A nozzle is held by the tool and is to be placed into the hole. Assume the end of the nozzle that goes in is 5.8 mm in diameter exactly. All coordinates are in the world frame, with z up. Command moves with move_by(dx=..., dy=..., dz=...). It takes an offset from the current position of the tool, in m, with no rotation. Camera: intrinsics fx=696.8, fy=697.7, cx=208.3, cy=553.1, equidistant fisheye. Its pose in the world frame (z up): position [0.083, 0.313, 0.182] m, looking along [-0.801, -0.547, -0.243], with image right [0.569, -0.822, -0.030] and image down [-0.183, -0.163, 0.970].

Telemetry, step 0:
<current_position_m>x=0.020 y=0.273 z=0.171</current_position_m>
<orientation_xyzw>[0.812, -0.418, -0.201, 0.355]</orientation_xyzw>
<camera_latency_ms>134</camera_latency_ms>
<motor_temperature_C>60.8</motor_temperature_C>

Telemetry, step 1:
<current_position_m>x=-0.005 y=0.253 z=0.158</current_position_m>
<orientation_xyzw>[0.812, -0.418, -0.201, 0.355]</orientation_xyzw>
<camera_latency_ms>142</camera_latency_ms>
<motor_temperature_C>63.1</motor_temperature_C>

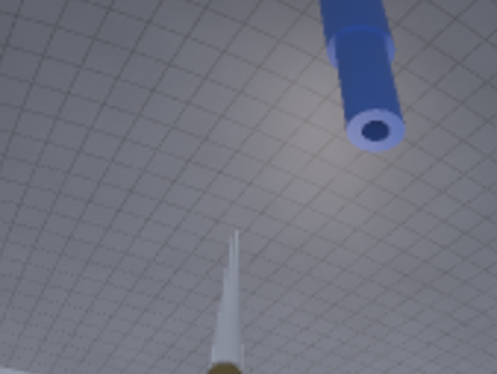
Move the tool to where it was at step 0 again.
move_by(dx=0.025, dy=0.020, dz=0.013)

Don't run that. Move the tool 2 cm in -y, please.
move_by(dx=0.000, dy=-0.020, dz=0.000)

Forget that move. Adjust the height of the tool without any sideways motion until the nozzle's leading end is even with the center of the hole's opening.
move_by(dx=0.000, dy=0.000, dz=-0.031)
